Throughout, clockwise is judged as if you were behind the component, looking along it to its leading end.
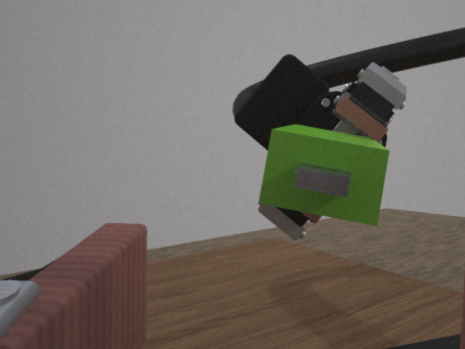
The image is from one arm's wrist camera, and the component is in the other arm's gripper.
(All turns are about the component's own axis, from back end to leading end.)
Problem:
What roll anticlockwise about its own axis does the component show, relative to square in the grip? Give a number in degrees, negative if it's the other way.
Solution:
-28

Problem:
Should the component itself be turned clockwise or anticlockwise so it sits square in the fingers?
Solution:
anticlockwise

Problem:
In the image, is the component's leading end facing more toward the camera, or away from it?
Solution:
toward
